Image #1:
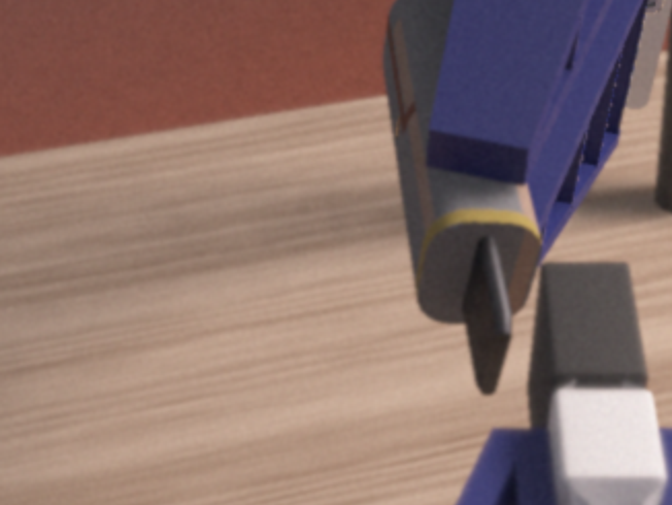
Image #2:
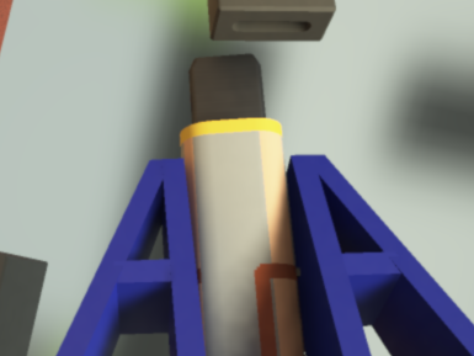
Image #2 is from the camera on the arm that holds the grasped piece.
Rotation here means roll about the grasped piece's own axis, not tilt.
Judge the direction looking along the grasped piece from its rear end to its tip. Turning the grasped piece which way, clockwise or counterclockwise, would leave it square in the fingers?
Clockwise
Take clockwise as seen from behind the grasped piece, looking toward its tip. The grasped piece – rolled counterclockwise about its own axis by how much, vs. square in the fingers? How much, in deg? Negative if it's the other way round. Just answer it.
6
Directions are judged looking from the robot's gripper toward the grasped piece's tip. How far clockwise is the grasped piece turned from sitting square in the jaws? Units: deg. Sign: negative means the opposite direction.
-6
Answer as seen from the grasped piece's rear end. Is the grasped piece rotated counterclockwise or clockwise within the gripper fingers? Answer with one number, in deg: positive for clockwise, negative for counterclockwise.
-6
